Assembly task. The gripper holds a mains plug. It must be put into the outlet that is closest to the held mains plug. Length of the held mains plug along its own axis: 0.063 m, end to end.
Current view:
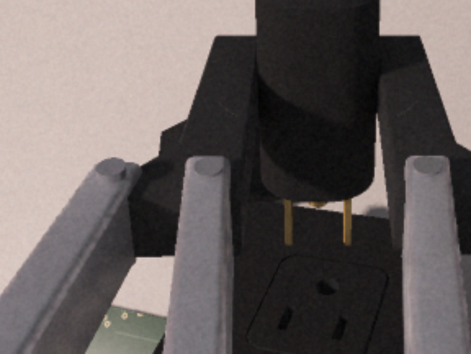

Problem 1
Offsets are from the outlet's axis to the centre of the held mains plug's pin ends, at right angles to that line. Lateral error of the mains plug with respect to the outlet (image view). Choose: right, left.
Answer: Right

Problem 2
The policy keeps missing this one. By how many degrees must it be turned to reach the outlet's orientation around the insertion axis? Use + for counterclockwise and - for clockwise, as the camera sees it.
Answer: -17°

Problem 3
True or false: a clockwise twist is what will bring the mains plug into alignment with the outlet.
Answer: True

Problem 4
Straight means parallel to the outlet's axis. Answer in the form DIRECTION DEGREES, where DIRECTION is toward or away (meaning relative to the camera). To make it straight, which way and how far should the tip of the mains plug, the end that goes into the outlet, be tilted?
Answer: toward 2

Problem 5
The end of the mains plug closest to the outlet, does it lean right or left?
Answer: It leans left.

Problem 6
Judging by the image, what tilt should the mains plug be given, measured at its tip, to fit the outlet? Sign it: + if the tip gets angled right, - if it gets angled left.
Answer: 4°

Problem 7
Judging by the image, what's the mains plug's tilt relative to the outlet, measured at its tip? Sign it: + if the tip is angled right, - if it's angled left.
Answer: -4°

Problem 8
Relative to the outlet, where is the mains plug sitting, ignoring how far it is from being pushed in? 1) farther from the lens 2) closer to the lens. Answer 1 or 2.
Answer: 1
